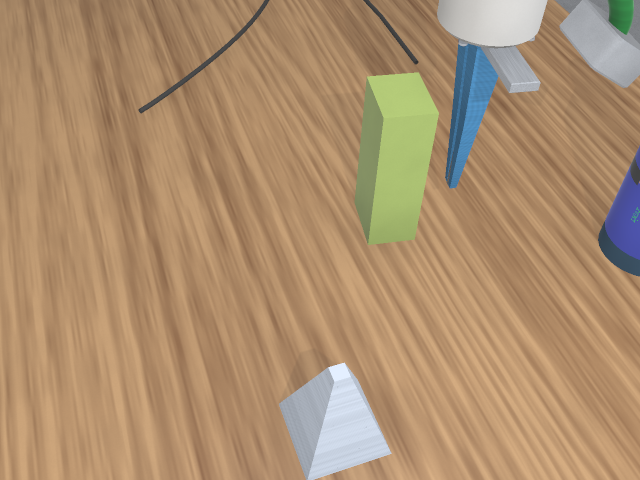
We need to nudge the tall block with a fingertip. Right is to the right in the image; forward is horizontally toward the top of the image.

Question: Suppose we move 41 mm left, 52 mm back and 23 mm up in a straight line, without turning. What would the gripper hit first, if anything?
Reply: The tall block
